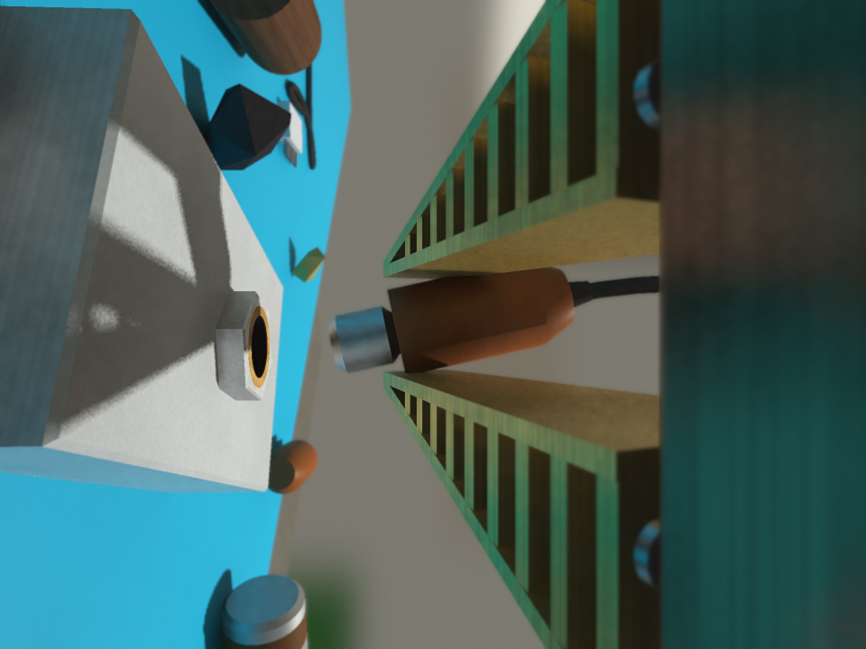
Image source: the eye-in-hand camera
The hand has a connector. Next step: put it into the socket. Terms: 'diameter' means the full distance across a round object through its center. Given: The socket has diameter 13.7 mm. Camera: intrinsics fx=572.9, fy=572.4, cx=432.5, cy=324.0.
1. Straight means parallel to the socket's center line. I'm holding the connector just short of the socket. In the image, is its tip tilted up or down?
Down
